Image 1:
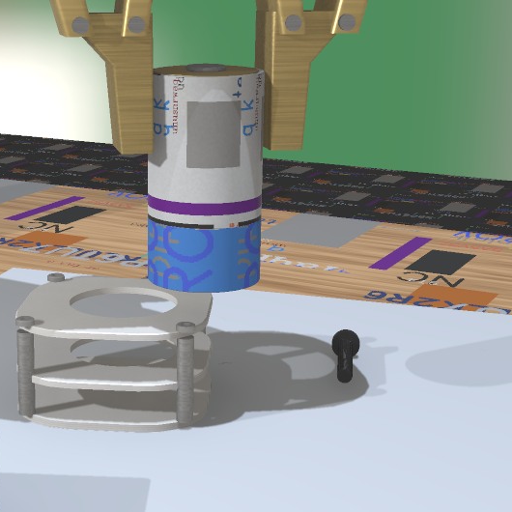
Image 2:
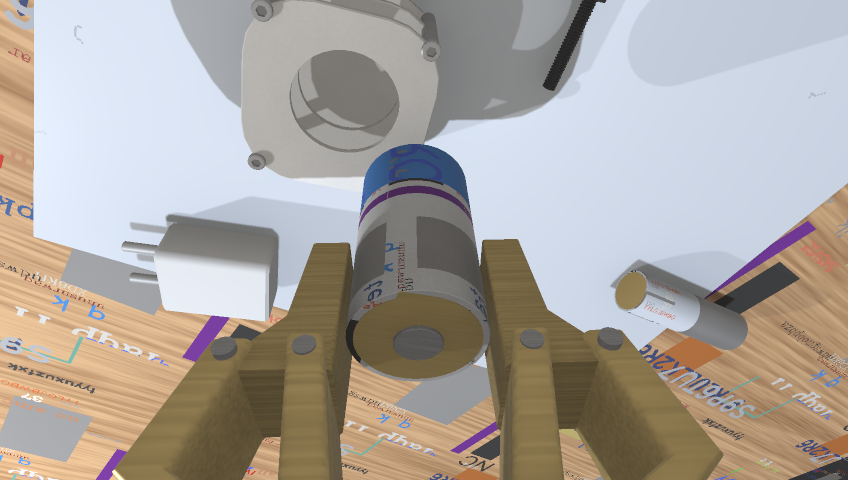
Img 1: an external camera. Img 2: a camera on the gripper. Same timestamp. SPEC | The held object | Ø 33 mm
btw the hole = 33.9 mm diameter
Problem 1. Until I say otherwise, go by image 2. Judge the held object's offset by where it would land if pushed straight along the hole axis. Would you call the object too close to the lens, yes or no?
No
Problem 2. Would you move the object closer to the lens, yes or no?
Yes
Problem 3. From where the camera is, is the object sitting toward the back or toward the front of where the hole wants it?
back
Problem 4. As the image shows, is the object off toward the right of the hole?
Yes
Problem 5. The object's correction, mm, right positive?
-24.1 mm
